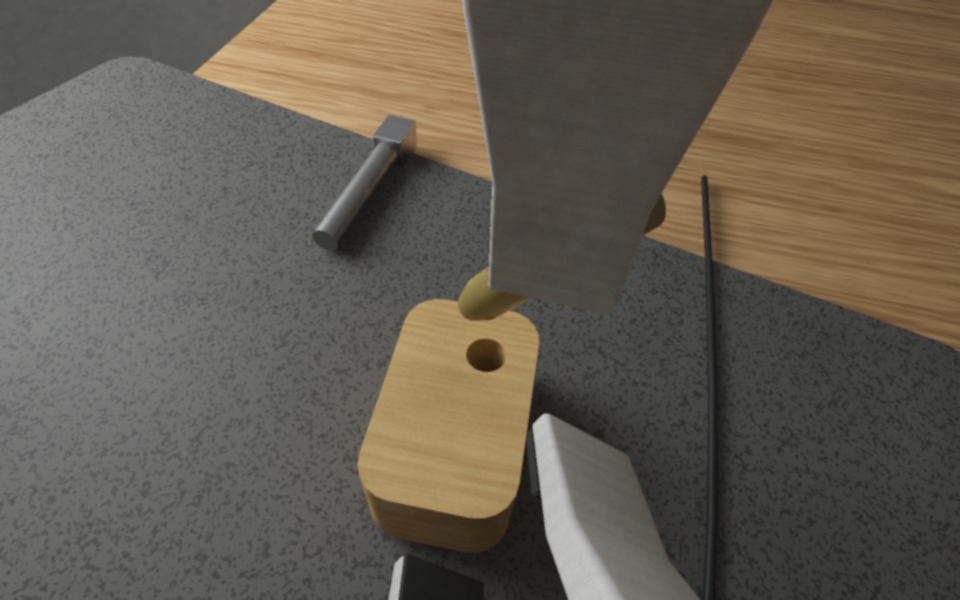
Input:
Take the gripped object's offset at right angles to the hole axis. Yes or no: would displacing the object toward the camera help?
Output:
No
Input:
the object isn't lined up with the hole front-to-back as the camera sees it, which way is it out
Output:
forward, toward the camera
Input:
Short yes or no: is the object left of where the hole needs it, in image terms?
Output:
Yes
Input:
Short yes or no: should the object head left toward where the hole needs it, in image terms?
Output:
No
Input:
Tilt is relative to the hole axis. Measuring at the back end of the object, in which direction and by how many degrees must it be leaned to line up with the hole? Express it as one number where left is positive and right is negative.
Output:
+27°
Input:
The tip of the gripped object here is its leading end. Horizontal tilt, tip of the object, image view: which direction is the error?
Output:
Left
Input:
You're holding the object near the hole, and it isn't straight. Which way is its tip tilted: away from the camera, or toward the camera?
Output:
away
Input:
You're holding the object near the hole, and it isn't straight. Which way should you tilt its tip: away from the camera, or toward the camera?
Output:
toward
